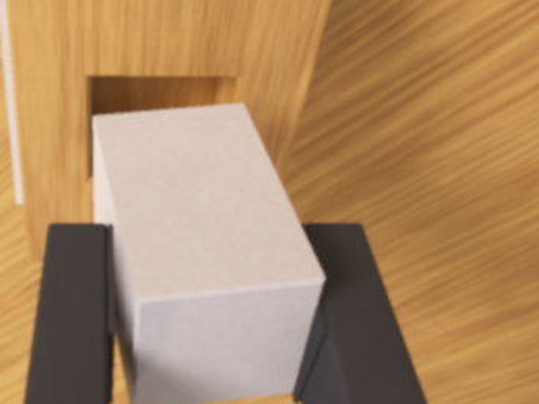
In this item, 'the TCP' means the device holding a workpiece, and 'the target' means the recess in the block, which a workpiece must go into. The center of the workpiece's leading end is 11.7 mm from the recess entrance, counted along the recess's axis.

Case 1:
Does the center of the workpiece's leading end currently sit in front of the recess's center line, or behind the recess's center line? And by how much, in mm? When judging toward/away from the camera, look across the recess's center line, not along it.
In front, 4.2 mm

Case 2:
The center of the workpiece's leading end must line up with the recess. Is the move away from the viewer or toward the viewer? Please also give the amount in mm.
Away, 4.2 mm

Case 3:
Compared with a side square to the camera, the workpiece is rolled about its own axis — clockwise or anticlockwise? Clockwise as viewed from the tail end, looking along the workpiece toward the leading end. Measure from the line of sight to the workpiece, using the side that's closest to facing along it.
Clockwise

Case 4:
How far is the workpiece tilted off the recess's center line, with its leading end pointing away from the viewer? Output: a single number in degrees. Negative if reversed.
6

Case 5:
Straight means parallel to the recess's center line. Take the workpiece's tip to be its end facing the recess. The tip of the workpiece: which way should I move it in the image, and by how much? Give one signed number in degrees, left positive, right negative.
-9°

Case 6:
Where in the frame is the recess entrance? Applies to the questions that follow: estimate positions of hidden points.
[159, 133]

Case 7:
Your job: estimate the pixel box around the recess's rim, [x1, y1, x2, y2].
[90, 79, 237, 181]

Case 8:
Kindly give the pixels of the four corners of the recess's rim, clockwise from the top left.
[91, 79], [237, 80], [219, 181], [90, 180]

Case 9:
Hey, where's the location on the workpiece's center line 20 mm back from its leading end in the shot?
[194, 262]

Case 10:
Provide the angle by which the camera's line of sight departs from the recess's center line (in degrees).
43°

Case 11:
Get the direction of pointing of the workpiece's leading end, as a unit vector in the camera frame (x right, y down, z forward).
[-0.14, -0.68, 0.72]

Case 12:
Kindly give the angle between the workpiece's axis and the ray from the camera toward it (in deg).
41°

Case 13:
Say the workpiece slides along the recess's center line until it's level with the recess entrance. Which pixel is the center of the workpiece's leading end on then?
[160, 114]

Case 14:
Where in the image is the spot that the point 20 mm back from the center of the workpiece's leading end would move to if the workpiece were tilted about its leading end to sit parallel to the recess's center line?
[172, 274]
